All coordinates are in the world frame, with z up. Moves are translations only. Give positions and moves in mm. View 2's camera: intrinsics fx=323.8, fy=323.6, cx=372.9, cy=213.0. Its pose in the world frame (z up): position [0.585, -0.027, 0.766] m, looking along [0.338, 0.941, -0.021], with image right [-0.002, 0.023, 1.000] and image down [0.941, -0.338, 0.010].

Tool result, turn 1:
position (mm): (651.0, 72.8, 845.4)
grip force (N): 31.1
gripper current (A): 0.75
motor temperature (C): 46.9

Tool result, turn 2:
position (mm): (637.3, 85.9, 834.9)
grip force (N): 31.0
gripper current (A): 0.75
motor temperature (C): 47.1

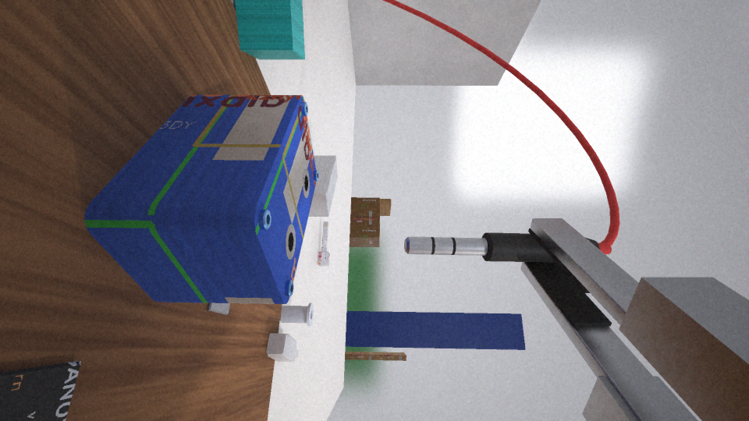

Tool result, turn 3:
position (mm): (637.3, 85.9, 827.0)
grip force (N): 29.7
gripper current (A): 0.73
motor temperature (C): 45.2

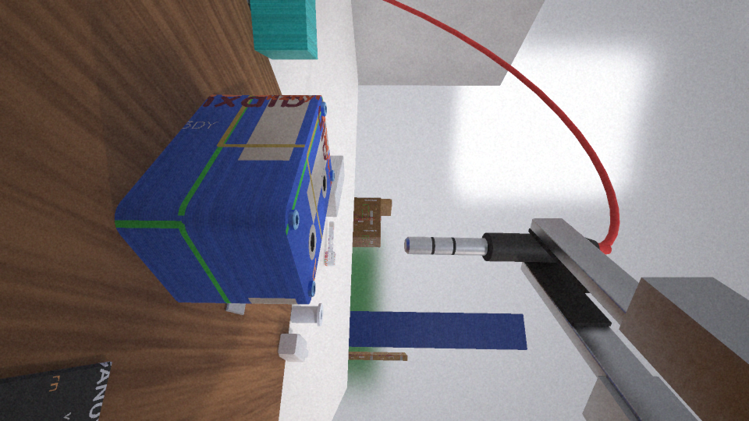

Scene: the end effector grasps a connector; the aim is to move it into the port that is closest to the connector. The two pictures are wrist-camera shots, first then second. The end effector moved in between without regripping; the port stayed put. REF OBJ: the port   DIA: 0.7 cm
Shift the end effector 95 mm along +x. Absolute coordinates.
(732.3, 85.9, 827.0)
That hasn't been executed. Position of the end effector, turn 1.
(651.0, 72.8, 845.4)
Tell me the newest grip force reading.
29.7 N
